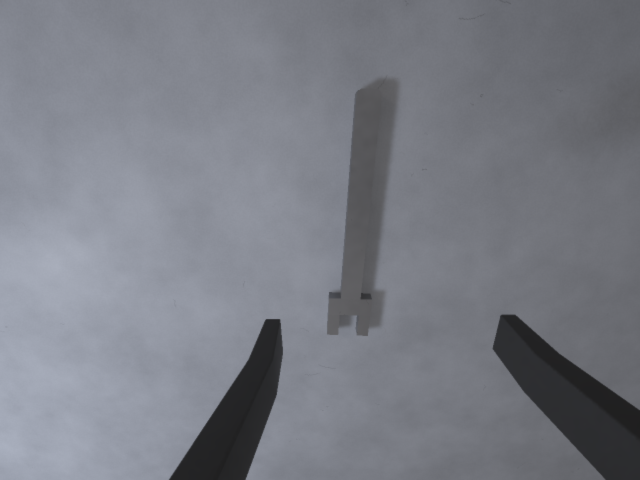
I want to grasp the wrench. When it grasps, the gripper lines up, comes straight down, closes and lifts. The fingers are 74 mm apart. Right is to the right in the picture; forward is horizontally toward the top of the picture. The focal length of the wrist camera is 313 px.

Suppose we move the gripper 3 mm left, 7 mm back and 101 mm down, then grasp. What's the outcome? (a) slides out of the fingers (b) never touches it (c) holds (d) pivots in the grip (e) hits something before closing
c

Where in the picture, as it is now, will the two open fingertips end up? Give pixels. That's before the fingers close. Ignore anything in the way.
(295, 241) and (409, 239)

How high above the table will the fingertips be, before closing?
3 mm
